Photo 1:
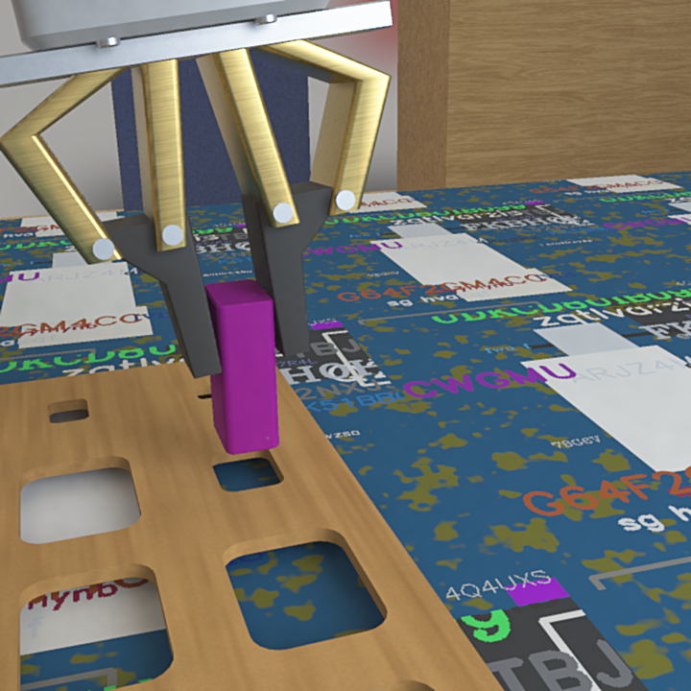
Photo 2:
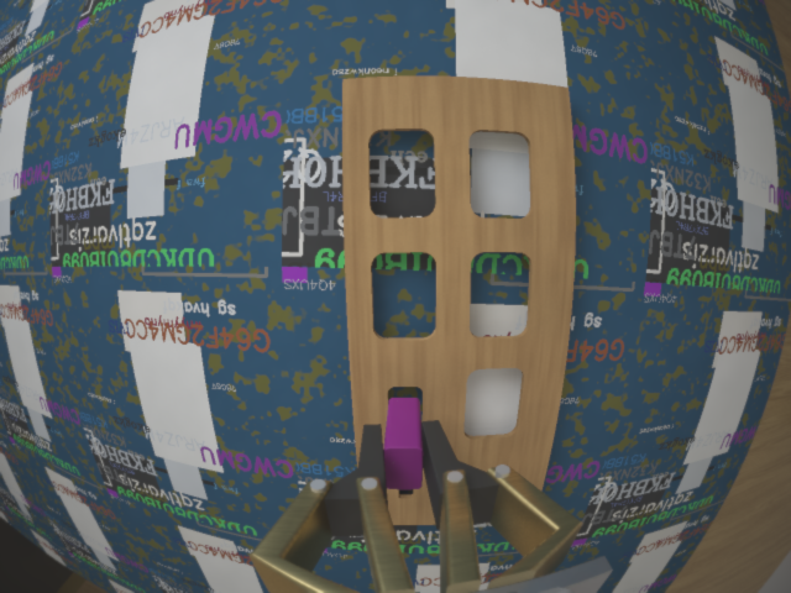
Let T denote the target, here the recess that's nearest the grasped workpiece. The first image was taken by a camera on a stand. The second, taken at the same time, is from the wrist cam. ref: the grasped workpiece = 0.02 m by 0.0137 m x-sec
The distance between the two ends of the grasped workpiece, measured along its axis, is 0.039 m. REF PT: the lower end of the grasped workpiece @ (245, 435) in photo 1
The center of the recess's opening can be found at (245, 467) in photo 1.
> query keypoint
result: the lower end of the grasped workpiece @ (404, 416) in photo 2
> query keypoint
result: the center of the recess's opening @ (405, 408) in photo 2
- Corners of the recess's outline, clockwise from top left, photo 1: (206, 453), (266, 444), (287, 482), (223, 494)
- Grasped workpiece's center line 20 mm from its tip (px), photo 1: (241, 363)
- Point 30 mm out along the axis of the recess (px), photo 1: (239, 361)
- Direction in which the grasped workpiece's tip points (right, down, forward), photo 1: [0.02, 0.94, 0.35]
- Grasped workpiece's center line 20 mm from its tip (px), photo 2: (403, 441)
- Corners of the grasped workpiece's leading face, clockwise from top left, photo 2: (389, 398), (418, 397), (418, 434), (390, 434)
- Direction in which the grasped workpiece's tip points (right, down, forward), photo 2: [0.03, -0.19, 0.98]
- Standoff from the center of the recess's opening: 9.7 mm
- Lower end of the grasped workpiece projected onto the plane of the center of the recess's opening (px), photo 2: (404, 406)
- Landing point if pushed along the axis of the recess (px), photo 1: (247, 469)
